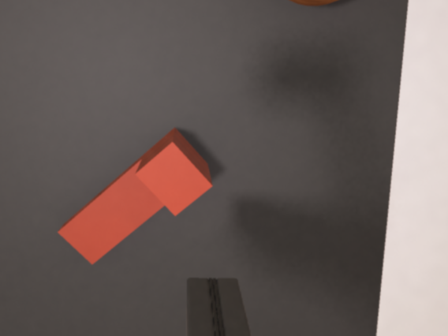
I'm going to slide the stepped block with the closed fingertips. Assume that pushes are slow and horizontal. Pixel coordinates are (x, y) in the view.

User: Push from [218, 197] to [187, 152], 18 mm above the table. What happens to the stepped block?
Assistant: It slides, and turns counterclockwise by about 30° (seen from above).
